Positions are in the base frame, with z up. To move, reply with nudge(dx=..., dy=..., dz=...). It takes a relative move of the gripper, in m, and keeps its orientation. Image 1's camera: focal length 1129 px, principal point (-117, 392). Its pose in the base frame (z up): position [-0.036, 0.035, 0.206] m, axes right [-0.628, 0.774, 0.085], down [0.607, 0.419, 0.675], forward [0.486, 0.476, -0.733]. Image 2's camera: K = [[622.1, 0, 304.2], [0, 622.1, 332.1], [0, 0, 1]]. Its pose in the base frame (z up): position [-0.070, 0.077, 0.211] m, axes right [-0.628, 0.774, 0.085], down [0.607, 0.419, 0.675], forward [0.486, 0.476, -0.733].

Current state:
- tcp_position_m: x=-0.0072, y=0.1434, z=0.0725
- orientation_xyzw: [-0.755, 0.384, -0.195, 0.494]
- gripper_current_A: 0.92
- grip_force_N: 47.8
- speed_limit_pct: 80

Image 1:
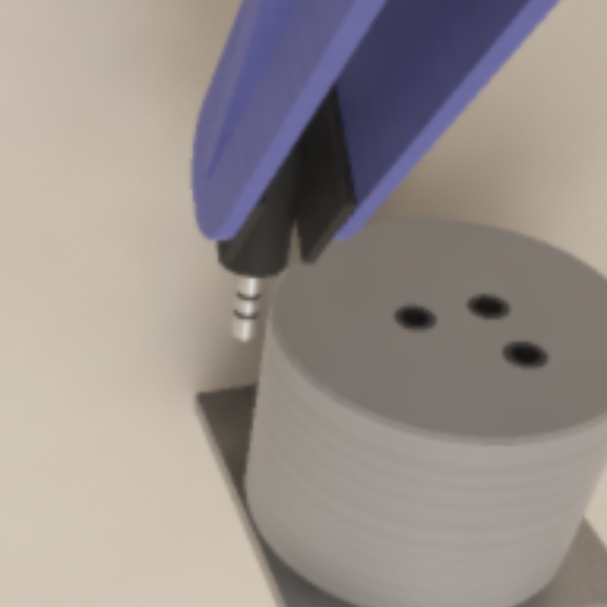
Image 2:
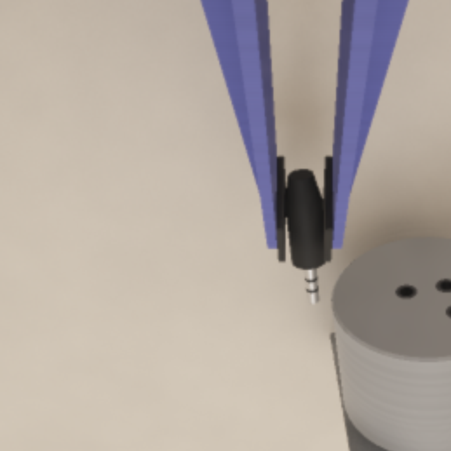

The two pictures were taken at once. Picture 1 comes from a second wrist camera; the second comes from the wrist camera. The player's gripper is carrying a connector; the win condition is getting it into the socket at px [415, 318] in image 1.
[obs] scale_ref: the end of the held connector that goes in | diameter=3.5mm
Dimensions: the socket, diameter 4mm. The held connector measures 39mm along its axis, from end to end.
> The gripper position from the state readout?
x=-0.0072, y=0.1434, z=0.0725

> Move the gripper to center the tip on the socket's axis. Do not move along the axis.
nudge(dx=-0.0190, dy=0.0183, dz=0.0016)
